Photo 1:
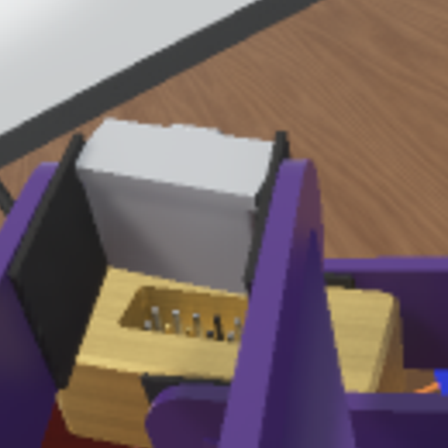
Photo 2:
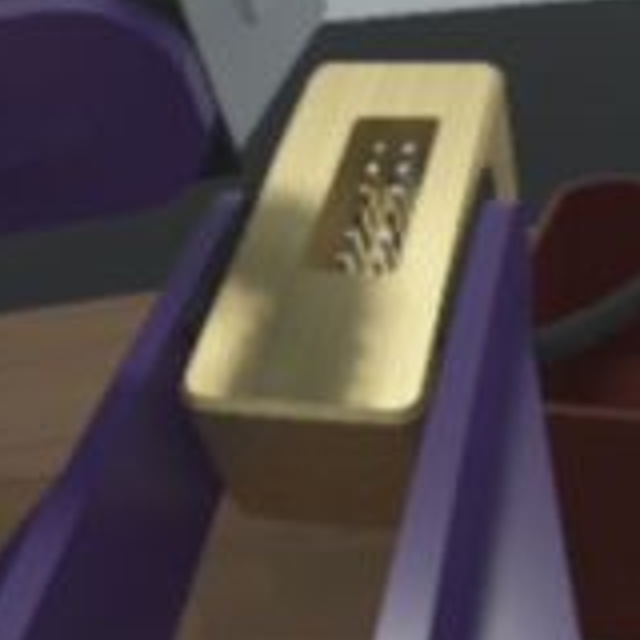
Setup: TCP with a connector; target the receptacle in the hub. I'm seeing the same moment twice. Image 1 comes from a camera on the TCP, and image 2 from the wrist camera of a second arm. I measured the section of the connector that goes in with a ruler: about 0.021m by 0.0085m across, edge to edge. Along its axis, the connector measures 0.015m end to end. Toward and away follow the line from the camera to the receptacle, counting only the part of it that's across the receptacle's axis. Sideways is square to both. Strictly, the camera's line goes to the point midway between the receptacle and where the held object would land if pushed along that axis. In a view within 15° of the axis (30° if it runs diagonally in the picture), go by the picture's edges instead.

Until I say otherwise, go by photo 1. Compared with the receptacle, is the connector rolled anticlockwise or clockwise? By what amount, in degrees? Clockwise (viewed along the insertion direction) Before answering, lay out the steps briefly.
Across its leading end, its midline runs from (122,245) to (283,275)
Matched to the receptacle, that would run from (119,250) to (286,269)
So it's rolled about 6° clockwise
=> Clockwise, 6°

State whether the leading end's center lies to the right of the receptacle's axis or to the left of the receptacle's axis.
Right

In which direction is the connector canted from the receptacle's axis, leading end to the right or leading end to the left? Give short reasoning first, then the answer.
Leading end at (200,260)
10 mm back along its center line: (183,194)
If it were straight, that would be at (186,189)
The difference has a component of 3.4 px to the left
At about 8.94 px/mm, that's 3.4 / 8.94 = 0.4 mm
Its rear end leans asin(0.4 / 10) = 2° that way, so its leading end points to the right
=> Right

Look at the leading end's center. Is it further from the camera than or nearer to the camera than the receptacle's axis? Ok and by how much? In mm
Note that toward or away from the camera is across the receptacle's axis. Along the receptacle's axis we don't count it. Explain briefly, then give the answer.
Photo 1: leading end at (200,260), receptacle at (200,314)
Photo 2: leading end at (240,79), receptacle at (374,188)
Let g be the gap along the axis, d the offset away from photo 1's camera, and s the offset to the right in photo 1
s ≈ 1.3 mm
In photo 1 it looks 6.2 mm out along the axis: 0.77 g + 0.64 d = 6.2
In photo 2 it looks -8.8 mm across the axis (right is positive): 0.99 d + 0.1 s = -8.8
Solving: g = 15.5 mm, d = -9.0 mm
=> Nearer, 9.0 mm

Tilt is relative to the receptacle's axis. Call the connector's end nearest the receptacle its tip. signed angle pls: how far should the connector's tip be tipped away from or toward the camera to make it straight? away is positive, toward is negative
-5°

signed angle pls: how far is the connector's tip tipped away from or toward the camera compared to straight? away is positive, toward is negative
+5°

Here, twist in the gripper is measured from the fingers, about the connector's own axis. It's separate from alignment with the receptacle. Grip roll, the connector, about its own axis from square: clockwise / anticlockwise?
Clockwise
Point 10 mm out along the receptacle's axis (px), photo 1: (188,255)
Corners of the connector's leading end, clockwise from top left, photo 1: (138,222), (296,251), (269,301), (106,268)
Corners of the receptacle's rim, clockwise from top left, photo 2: (355,115), (443,116), (398,274), (297,270)
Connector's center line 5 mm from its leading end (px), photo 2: (221,27)
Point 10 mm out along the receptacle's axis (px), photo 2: (354,98)
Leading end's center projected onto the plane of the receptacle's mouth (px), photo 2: (282,225)
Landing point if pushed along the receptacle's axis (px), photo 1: (220,357)
